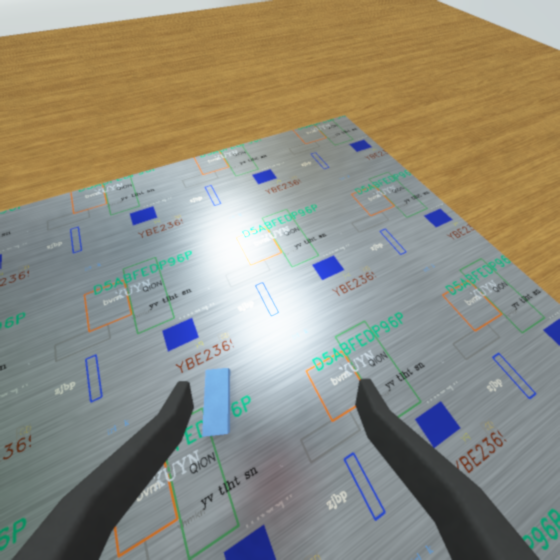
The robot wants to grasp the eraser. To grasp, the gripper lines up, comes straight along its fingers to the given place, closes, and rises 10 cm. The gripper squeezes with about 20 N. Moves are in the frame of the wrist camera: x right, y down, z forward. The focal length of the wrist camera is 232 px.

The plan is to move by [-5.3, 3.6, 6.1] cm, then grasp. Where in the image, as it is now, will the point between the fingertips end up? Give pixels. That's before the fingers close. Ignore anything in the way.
[212, 401]

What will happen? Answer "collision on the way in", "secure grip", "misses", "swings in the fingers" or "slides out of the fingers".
misses

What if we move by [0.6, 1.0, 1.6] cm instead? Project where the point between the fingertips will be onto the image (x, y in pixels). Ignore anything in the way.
[284, 397]

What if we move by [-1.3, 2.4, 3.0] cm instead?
[257, 407]
